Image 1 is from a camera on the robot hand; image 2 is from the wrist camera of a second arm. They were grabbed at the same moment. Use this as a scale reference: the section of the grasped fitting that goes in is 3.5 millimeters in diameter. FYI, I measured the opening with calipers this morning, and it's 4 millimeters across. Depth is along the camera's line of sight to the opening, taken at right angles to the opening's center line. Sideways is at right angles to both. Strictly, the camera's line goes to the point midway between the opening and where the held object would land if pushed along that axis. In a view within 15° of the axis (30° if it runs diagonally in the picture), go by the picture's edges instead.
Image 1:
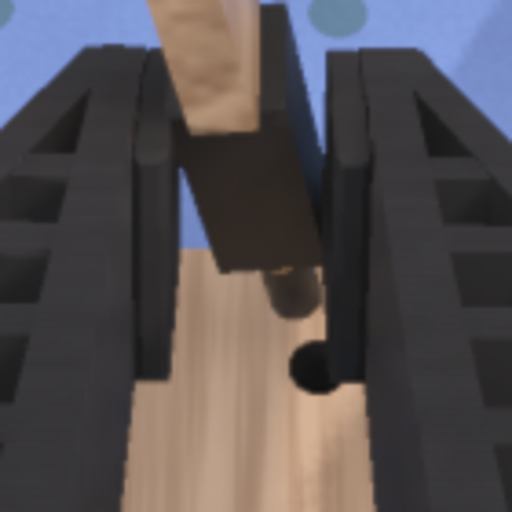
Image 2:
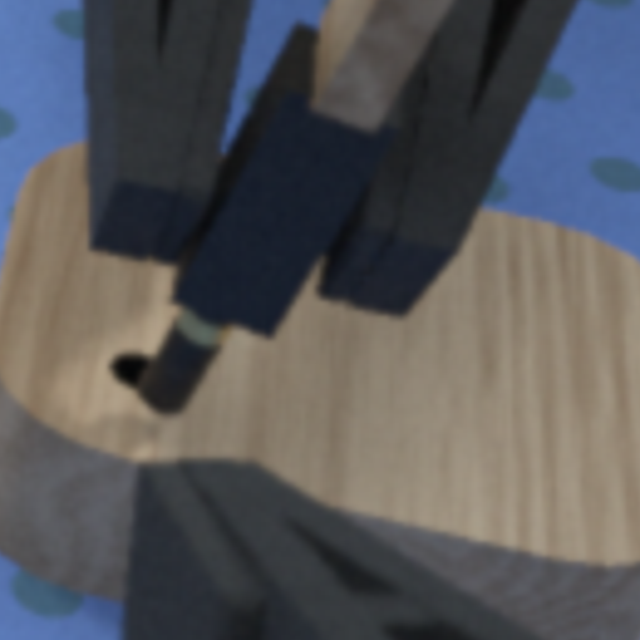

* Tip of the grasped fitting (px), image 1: (296, 298)
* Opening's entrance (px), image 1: (318, 367)
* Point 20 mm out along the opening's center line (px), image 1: (329, 212)
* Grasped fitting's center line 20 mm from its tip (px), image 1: (248, 134)
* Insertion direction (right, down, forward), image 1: [-0.02, 0.60, 0.80]
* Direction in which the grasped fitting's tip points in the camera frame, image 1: [0.14, 0.60, 0.79]
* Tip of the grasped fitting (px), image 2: (161, 397)
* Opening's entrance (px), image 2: (139, 371)
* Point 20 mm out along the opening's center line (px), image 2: (211, 134)
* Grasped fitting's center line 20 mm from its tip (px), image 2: (290, 172)
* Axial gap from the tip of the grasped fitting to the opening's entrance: 1.7 mm
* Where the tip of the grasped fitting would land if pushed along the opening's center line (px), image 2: (155, 416)
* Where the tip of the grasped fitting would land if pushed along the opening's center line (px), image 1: (295, 310)
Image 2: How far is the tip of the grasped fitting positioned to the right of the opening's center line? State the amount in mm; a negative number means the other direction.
1.9
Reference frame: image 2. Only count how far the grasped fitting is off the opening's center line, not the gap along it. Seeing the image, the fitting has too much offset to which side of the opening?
The right
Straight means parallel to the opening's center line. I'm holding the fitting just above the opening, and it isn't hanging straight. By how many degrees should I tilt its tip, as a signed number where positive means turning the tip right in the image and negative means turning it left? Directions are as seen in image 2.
9°
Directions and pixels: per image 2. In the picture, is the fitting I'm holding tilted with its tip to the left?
Yes
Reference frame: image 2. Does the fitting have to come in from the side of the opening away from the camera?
No
